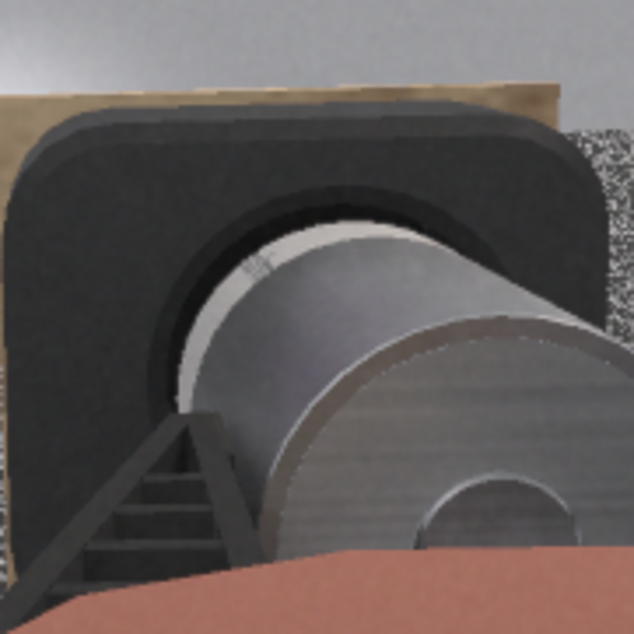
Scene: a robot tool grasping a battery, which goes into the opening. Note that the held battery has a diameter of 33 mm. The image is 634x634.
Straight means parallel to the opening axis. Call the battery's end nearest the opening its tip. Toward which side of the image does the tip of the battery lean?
Left

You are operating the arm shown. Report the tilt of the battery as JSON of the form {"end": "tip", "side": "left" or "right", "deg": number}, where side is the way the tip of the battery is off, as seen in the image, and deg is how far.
{"end": "tip", "side": "left", "deg": 2}
